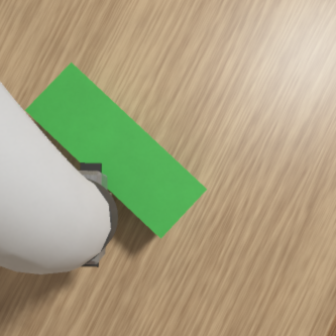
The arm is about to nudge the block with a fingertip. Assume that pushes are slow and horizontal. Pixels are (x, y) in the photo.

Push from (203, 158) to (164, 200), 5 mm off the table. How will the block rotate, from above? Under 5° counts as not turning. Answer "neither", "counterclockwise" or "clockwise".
clockwise
